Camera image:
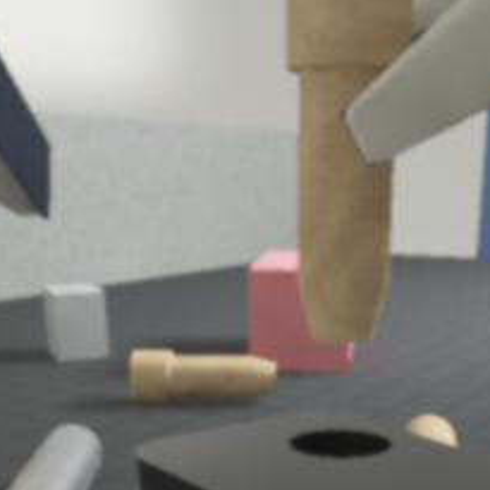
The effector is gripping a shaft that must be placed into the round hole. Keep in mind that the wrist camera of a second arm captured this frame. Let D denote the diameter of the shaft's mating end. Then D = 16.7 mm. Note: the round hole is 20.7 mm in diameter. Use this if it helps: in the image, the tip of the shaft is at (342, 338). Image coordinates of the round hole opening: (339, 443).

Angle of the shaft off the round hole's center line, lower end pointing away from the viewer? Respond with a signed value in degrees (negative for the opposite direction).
0
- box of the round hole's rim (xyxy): [287, 429, 392, 458]
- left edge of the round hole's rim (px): (287, 442)
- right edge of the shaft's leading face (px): (372, 338)
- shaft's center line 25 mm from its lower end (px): (345, 194)
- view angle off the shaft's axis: 80°
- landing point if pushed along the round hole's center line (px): (339, 443)
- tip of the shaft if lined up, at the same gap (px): (342, 338)
